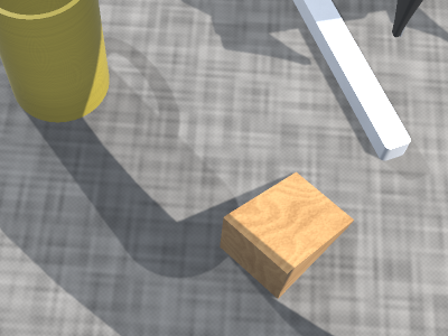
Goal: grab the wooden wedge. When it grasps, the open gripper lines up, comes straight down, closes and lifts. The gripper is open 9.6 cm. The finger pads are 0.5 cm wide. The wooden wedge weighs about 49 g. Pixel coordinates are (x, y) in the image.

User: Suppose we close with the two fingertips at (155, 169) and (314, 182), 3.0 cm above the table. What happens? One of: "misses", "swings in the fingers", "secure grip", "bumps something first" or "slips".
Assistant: misses
